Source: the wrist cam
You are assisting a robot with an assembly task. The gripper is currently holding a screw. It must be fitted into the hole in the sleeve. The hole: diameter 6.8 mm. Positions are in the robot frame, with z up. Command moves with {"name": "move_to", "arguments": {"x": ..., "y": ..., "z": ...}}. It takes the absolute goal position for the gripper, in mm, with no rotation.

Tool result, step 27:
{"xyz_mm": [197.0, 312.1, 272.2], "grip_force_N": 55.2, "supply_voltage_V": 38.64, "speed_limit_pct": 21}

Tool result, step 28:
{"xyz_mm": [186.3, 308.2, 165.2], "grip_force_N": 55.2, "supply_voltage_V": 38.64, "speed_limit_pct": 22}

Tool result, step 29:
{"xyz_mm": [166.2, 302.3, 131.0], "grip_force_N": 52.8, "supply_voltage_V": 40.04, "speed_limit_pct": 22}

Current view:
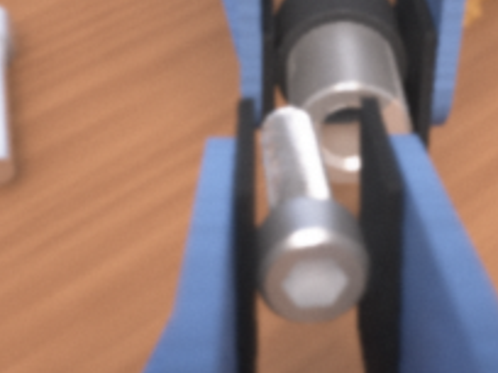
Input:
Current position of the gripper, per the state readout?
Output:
[166.2, 302.3, 131.0]
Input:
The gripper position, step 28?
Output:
[186.3, 308.2, 165.2]
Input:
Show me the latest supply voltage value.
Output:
40.04 V
